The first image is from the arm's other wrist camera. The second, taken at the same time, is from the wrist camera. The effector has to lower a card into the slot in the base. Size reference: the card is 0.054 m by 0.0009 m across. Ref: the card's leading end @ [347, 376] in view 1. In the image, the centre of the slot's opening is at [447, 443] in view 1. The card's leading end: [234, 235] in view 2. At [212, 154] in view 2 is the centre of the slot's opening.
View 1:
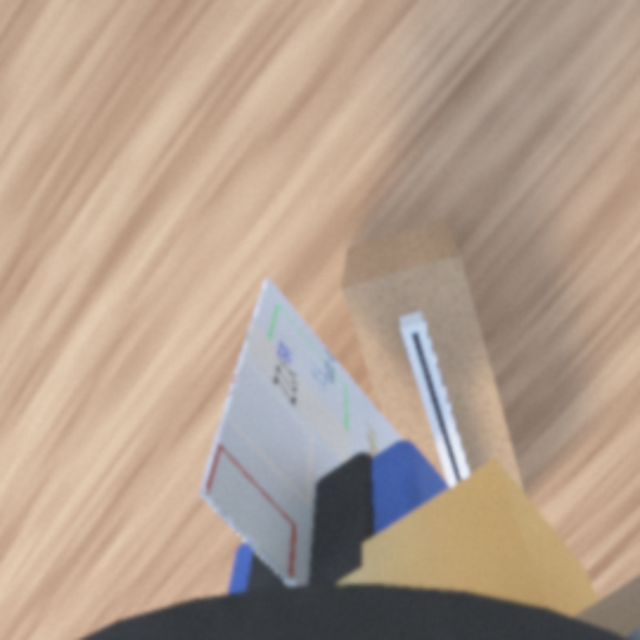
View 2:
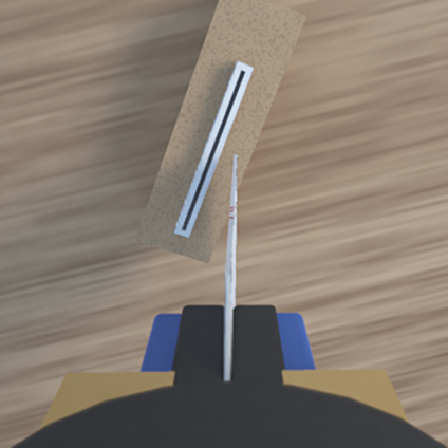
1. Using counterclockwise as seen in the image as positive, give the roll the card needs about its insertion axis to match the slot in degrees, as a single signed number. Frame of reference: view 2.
-20
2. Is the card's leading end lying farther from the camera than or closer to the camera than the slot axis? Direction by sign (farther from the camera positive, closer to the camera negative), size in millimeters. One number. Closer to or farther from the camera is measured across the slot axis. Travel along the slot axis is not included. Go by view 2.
26.9
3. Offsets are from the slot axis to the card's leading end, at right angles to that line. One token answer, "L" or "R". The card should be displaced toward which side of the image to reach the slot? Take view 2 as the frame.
L
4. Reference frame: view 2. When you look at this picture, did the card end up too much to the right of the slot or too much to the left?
right
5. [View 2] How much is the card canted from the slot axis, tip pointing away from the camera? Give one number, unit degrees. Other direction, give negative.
1
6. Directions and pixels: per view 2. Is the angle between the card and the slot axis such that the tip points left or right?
right
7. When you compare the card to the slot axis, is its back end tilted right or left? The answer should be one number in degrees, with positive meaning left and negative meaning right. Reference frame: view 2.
3
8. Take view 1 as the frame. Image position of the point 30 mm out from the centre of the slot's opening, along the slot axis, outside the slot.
[460, 515]
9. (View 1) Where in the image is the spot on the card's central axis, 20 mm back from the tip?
[349, 416]
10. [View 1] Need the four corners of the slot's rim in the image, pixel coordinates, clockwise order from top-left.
[412, 337], [418, 335], [479, 536], [473, 538]
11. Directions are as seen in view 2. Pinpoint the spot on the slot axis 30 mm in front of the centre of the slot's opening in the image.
[210, 180]
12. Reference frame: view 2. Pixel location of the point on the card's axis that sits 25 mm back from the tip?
[233, 268]
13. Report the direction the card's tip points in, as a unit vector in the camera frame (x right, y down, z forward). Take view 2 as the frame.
[-0.03, -0.29, 0.96]
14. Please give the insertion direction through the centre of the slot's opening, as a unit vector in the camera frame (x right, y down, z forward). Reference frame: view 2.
[-0.08, -0.30, 0.95]
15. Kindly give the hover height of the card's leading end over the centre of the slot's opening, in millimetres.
2.1
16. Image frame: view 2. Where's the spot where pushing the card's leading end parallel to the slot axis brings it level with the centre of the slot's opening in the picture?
[234, 233]
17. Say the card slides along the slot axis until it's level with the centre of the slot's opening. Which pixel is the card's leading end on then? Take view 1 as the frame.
[348, 372]
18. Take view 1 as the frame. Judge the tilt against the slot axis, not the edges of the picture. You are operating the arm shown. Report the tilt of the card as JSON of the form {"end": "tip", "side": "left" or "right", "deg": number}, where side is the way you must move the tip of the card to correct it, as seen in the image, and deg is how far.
{"end": "tip", "side": "right", "deg": 3}
